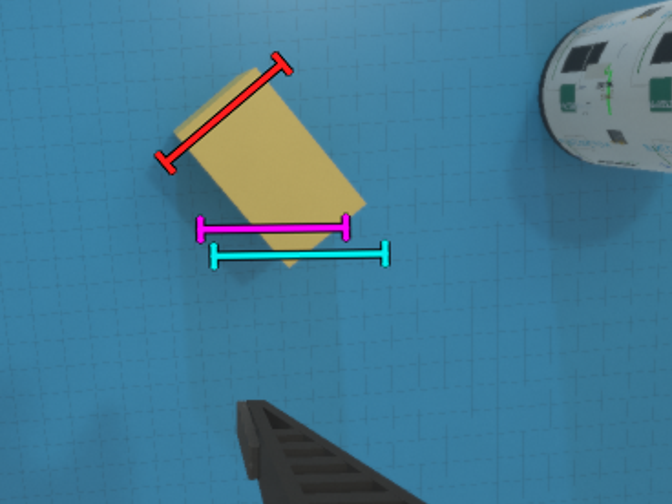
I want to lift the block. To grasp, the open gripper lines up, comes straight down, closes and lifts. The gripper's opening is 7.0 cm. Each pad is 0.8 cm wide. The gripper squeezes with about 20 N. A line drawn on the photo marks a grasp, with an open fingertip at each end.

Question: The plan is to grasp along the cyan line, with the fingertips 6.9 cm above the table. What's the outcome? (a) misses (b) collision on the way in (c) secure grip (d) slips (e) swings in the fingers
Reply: a
